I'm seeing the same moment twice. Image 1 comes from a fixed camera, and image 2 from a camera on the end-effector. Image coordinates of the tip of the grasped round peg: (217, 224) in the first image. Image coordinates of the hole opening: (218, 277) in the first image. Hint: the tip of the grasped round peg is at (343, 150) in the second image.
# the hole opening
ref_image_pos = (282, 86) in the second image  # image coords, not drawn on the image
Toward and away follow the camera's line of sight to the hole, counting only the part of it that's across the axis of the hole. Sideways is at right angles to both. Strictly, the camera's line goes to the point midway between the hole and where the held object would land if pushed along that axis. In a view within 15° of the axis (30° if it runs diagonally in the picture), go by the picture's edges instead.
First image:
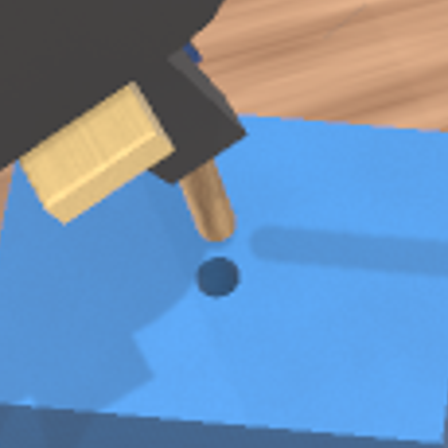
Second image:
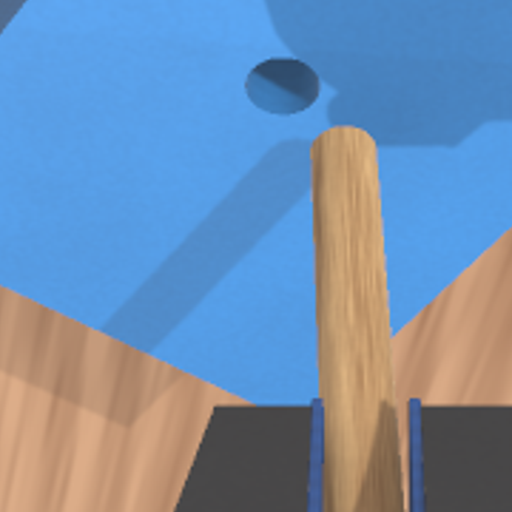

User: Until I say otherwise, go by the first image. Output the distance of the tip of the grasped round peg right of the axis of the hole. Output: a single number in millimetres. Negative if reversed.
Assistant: 2.7
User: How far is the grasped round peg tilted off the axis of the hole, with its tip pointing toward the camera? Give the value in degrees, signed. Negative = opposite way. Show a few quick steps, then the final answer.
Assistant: If it were straight, the grasped round peg would be seen about 28° from end-on
It's seen about 31° from end-on
Its back end leans 31 - 28 = 3° away from the camera, so its tip points toward the camera
Final answer: 3
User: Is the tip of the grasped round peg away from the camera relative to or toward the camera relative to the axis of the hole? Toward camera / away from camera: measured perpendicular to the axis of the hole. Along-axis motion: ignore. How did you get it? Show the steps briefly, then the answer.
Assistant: The first image: tip at (217, 224), hole at (218, 277)
The second image: tip at (343, 150), hole at (282, 86)
Let g be the gap along the axis, d the offset away from the first image's camera, and s the offset to the right in the first image
s ≈ 2.7 mm
In the first image it looks 7.5 mm out along the axis: 0.46 g + 0.89 d - 0.01 s = 7.5
In the second image it looks 5.5 mm out along the axis: 0.65 g + 0.07 d + 0.76 s = 5.5
Solving: g = 4.7 mm, d = 6.1 mm
Final answer: away
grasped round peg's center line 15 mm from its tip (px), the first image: (198, 174)
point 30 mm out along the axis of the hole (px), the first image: (182, 185)
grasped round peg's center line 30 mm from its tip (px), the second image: (358, 418)
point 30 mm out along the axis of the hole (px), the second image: (270, 339)
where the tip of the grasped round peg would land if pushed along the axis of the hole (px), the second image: (343, 115)
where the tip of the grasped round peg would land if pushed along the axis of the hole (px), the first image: (222, 238)
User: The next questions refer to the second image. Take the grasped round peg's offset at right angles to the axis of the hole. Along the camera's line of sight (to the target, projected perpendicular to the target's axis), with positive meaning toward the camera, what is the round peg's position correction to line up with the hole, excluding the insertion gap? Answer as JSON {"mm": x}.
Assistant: {"mm": 3.3}
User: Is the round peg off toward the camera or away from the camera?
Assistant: away from the camera
